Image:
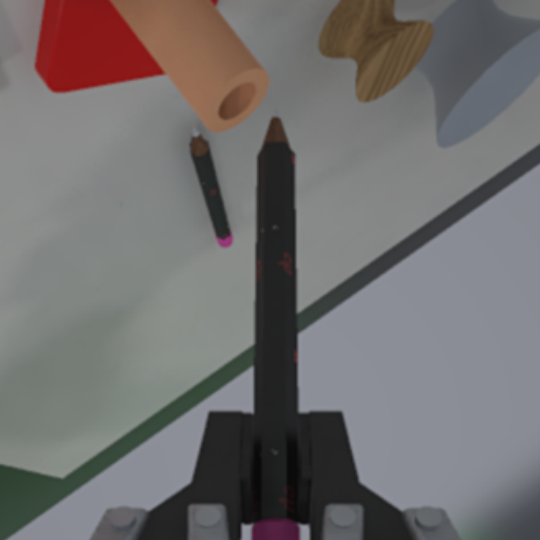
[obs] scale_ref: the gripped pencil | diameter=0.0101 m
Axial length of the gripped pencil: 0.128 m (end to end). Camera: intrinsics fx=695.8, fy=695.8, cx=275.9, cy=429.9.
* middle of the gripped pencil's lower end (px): (275, 110)
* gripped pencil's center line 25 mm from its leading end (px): (275, 182)
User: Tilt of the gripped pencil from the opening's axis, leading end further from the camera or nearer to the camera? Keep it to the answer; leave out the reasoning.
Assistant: further
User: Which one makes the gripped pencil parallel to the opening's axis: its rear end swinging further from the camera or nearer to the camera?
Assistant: further
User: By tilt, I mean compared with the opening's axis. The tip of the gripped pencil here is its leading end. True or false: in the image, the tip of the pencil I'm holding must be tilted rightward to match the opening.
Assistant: False
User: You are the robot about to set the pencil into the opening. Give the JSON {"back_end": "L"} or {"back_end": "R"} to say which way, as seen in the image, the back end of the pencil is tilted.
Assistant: {"back_end": "L"}
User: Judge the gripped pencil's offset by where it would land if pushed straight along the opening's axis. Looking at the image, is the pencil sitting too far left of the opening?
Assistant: No
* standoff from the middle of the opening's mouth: 10.8 mm
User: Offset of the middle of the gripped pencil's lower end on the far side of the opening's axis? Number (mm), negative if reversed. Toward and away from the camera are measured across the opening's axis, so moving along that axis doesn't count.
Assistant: -2.3
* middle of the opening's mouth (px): (237, 101)
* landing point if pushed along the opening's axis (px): (252, 80)
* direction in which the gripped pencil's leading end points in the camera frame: [0.00, -0.92, 0.39]
